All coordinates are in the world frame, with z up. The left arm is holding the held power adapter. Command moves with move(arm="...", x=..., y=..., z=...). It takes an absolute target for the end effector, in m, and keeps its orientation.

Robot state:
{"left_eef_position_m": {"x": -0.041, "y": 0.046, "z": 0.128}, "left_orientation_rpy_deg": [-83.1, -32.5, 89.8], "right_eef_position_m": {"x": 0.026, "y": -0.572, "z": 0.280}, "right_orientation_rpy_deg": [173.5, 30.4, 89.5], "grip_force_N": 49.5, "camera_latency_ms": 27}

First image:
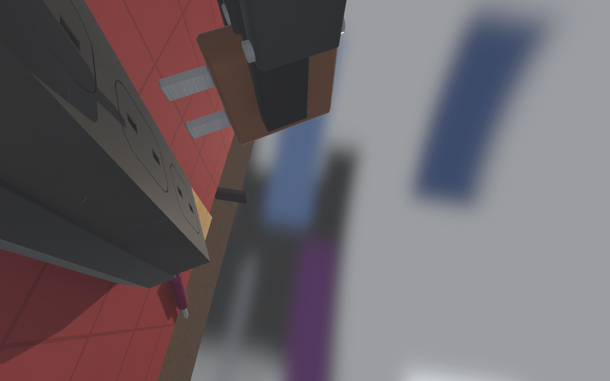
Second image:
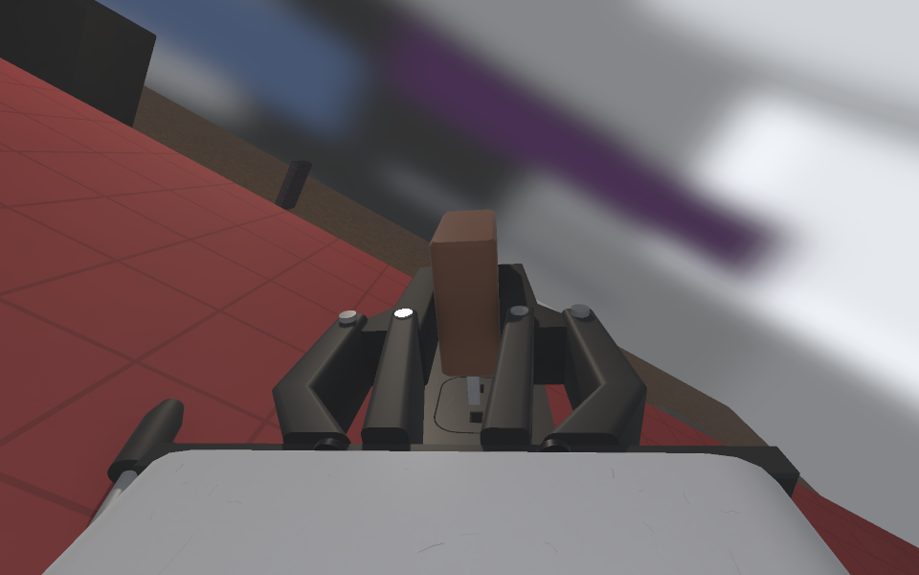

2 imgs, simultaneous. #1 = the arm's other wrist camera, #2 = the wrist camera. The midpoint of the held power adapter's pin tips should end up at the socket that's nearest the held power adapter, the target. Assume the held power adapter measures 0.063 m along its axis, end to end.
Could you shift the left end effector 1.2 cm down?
move(arm="left", x=-0.041, y=0.046, z=0.116)
